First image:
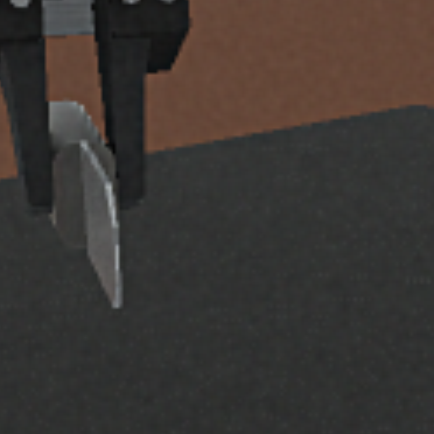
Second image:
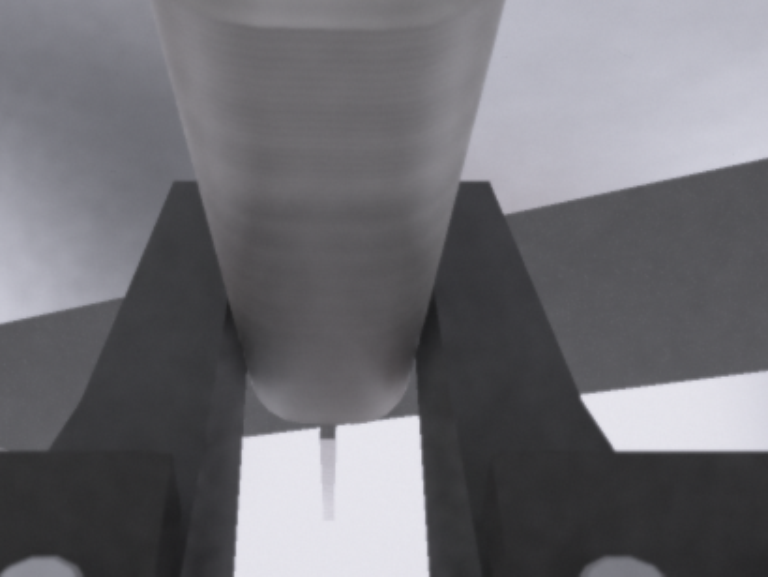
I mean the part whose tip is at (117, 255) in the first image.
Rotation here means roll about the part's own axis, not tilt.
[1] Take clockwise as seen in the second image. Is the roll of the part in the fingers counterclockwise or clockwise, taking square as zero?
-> clockwise

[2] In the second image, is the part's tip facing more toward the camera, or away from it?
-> away
